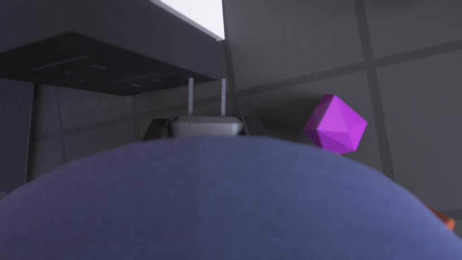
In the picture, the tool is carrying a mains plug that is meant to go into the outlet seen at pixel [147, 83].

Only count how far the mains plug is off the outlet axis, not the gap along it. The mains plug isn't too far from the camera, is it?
No, it isn't.

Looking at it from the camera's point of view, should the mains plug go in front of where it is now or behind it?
behind

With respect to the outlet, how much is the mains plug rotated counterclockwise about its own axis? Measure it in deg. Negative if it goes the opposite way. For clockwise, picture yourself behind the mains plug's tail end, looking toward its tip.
-29

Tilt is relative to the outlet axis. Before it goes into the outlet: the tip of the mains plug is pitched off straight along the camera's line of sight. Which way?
Toward the lens

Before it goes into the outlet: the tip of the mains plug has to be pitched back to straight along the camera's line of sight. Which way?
Away from the lens

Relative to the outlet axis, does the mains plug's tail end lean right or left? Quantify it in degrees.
left, 5 degrees

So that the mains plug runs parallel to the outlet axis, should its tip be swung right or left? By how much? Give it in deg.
left, 5 degrees

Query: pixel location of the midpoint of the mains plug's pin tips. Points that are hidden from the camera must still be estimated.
x=207, y=78

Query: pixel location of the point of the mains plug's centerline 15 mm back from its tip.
x=206, y=116

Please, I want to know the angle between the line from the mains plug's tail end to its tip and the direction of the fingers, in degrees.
69 degrees

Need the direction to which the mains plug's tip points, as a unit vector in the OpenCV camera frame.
[0.02, -1.00, -0.03]

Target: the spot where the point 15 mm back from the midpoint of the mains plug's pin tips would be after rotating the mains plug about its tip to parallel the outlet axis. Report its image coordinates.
x=210, y=116

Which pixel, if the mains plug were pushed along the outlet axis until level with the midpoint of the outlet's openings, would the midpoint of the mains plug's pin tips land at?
x=206, y=71
